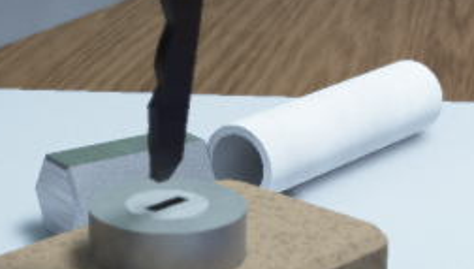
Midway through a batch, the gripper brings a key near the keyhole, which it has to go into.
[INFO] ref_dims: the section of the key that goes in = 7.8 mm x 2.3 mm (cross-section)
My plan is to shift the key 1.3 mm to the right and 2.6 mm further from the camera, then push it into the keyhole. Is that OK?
Not yet. Swing the key's top 6.3° to the left and 6.7° further from the camera, pivoting on its lower end. Then make that move, and slide it straight in.
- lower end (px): (158, 178)
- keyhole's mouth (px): (167, 204)
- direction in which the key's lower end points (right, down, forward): [-0.07, 0.90, 0.43]
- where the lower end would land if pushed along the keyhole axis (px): (158, 209)
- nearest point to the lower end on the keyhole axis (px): (167, 173)
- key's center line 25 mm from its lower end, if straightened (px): (158, 29)
